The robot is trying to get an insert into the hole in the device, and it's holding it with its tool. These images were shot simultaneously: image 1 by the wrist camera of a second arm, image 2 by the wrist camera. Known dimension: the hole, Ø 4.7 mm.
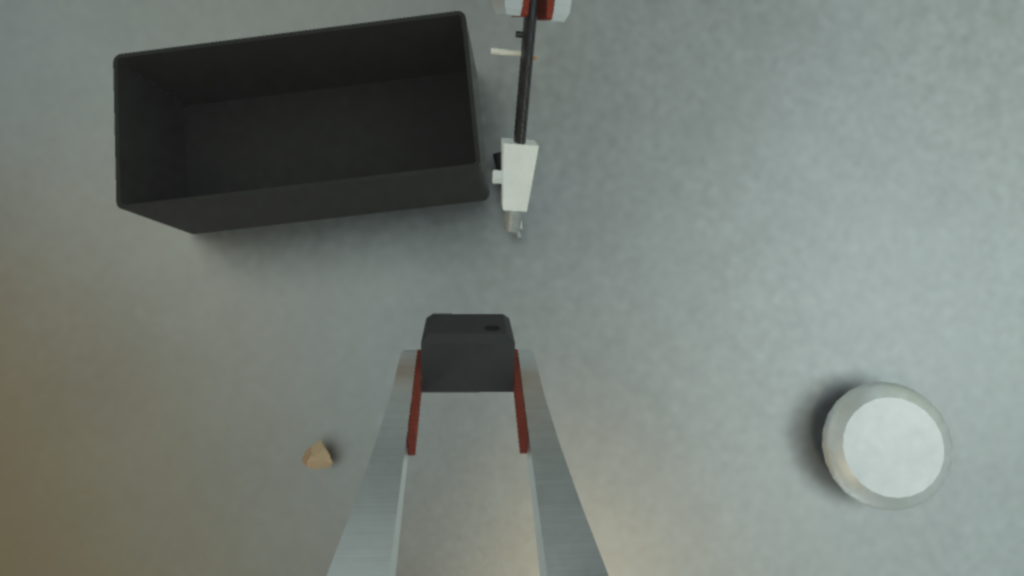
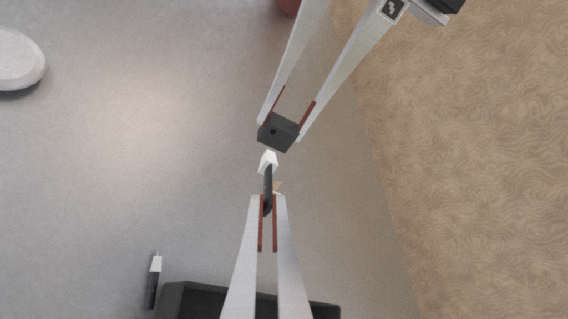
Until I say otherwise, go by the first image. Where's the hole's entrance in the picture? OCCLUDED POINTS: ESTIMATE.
[492, 328]

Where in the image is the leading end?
[511, 229]

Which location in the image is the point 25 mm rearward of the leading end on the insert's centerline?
[520, 128]

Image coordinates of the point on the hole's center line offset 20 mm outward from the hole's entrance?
[493, 256]

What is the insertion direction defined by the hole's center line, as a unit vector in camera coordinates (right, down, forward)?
[-0.03, 0.96, 0.27]

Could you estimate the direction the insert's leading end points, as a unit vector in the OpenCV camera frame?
[-0.08, 0.92, 0.38]

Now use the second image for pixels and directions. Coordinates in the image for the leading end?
[268, 150]

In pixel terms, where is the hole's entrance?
[273, 131]

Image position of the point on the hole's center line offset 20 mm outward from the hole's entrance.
[272, 148]

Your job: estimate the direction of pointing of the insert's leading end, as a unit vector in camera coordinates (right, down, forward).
[-0.03, -0.54, 0.84]

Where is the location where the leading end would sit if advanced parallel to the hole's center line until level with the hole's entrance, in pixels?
[269, 126]

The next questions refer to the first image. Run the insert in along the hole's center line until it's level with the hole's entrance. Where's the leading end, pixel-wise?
[508, 331]

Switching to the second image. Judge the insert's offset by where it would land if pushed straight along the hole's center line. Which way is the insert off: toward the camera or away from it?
Toward the camera, 4.3 mm.

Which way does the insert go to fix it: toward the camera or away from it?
Away from the camera, 4.3 mm.

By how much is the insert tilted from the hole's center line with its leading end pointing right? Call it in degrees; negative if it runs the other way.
-1.0

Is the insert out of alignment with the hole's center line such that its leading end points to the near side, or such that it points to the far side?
far side

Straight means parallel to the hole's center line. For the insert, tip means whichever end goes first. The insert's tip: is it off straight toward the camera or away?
Away, by 7.5°.

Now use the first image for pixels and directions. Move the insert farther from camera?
Yes

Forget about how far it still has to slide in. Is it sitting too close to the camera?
Yes
